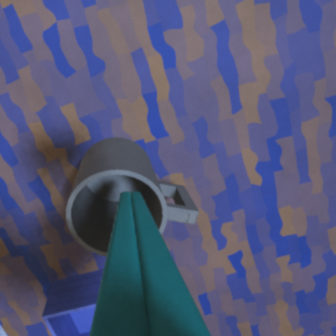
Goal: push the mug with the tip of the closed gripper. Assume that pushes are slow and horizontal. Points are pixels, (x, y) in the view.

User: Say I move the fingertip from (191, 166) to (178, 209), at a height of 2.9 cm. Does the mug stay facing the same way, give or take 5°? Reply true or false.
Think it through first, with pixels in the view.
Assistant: In the view, it goes mostly down.
The center of mass is at (123, 187).
The push's line passes right of the center of mass.
Pushing down, right of the center of mass, turns it clockwise.
Answer: false
